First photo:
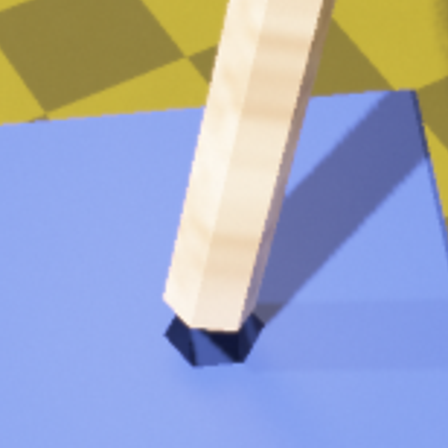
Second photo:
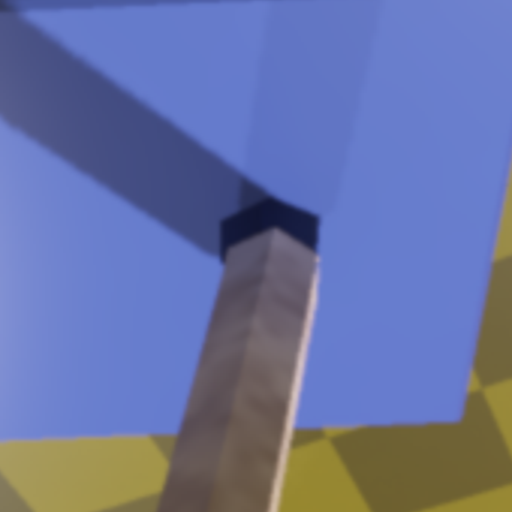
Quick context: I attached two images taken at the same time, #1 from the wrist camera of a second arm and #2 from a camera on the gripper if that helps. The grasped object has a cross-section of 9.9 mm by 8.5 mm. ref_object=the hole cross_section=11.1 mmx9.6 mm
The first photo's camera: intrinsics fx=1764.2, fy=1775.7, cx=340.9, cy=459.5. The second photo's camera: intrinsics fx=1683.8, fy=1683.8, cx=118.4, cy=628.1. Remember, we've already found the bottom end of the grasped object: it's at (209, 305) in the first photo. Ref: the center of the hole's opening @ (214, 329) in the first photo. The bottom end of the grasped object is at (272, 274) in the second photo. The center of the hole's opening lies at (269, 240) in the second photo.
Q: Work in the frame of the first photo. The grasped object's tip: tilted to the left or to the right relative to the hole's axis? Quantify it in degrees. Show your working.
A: Tip at (209, 305)
30 mm back along its center line: (268, 58)
If it were straight, that would be at (192, 96)
The difference has a component of 80.6 px to the right
At about 10.69 px/mm, that's 80.6 / 10.69 = 7.5 mm
Its tail end leans asin(7.5 / 30) = 14° that way, so its tip points to the left
Final answer: Left, 14°
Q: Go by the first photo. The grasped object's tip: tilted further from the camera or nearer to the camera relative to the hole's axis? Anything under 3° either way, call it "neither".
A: Nearer
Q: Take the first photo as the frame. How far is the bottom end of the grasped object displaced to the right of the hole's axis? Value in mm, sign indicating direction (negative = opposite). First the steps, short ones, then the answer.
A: Tip at (209, 305), hole at (214, 329)
Gap along the axis ≈ 4.3 mm
Pushed straight in, it lands at (211, 330)
Its miss has a component of 3.3 px to the left
Scale that way ≈ 9.26 px/mm
Offset = 3.3 / 9.26 = 0.4 mm
Final answer: -0.4
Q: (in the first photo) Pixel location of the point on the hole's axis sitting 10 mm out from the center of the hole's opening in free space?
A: (209, 269)
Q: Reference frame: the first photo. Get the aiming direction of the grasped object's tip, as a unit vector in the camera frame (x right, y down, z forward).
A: [-0.24, 0.72, 0.65]
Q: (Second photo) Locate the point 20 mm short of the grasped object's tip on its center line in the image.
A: (246, 386)
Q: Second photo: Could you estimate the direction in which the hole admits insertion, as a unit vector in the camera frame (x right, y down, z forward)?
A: [-0.02, -0.82, 0.56]
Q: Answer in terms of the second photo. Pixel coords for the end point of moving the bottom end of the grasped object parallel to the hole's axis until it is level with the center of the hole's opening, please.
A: (269, 242)
